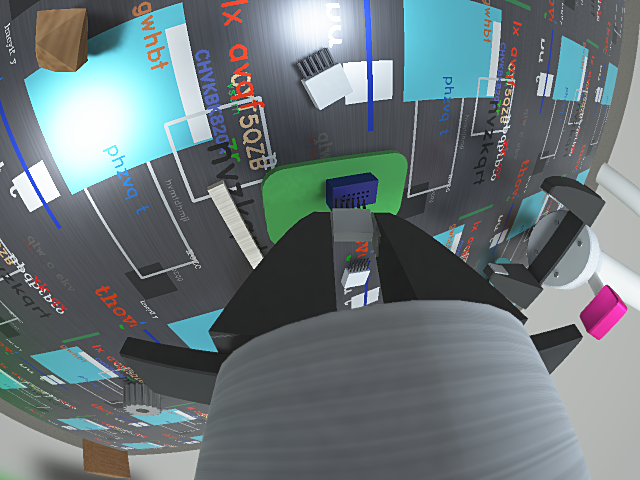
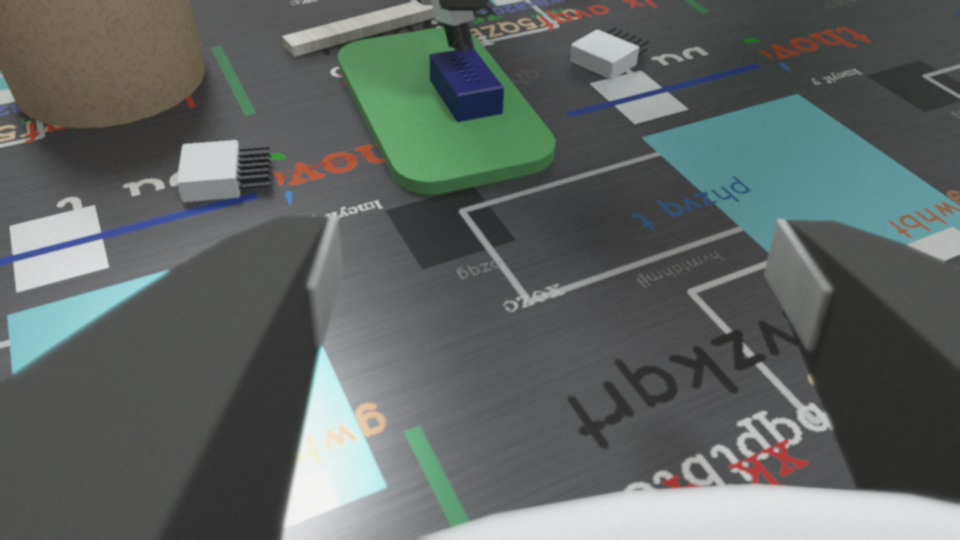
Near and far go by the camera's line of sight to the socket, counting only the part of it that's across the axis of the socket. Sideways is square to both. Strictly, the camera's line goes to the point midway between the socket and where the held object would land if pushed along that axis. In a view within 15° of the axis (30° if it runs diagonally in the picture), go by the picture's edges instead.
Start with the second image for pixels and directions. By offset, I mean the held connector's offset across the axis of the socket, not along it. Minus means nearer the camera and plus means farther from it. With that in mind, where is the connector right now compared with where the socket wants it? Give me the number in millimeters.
+5 mm
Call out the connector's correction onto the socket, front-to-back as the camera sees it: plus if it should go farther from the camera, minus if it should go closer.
-5 mm
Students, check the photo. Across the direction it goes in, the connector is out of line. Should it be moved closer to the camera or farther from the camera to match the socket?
Closer
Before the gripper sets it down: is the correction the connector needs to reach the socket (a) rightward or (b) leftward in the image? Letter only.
a
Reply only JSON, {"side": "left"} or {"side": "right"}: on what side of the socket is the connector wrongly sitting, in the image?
{"side": "left"}
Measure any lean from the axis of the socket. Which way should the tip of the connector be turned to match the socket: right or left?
Left
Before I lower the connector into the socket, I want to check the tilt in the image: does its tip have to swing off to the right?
No
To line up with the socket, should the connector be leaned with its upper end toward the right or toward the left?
Its upper end should be leaned toward the right.
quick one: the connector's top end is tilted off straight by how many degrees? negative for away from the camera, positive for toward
-17°
